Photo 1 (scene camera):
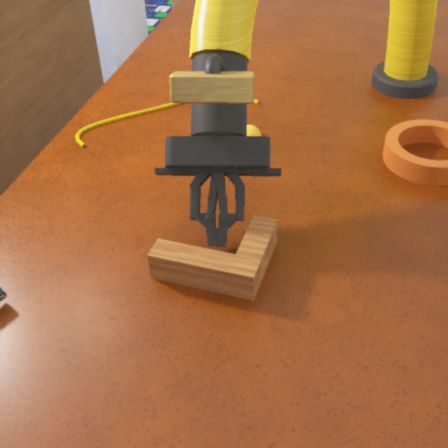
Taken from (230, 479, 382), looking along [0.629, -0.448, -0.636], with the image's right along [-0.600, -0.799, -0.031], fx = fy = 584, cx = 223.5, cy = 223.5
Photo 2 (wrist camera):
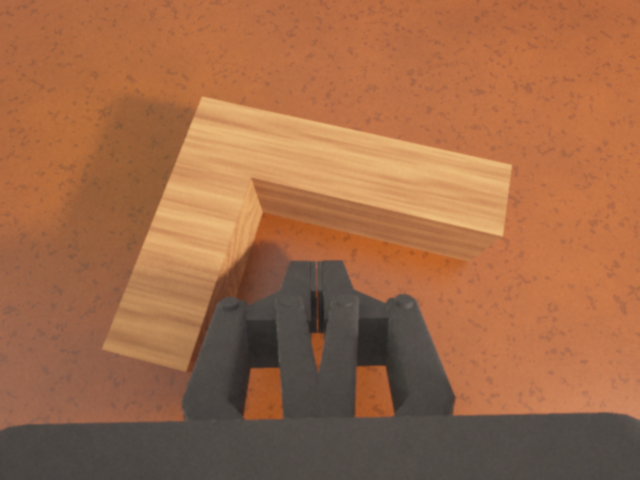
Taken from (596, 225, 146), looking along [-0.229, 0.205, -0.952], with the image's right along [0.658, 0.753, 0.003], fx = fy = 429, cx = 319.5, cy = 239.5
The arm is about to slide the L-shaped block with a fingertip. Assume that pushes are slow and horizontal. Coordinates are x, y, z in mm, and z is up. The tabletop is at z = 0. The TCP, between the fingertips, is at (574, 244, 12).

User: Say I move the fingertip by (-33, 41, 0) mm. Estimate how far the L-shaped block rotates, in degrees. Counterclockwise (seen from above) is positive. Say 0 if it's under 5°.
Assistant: 19

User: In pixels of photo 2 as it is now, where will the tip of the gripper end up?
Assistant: (342, 139)

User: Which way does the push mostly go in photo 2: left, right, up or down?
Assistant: up

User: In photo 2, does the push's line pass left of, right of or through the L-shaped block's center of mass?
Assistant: Right of it

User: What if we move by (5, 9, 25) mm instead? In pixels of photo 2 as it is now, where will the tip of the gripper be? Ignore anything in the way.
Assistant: (354, 255)

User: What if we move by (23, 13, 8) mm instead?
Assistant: (400, 304)
